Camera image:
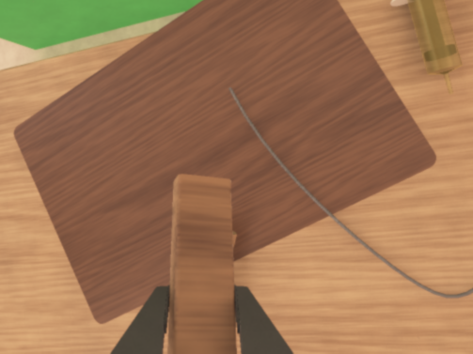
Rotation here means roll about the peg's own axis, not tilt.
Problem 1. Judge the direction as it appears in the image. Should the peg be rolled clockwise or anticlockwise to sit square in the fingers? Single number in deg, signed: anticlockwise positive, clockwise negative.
16
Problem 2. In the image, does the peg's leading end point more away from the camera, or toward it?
Away
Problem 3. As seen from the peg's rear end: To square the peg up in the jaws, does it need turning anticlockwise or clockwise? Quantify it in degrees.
Anticlockwise, 16°
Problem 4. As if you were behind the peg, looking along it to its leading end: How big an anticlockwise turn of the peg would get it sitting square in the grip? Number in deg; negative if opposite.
16
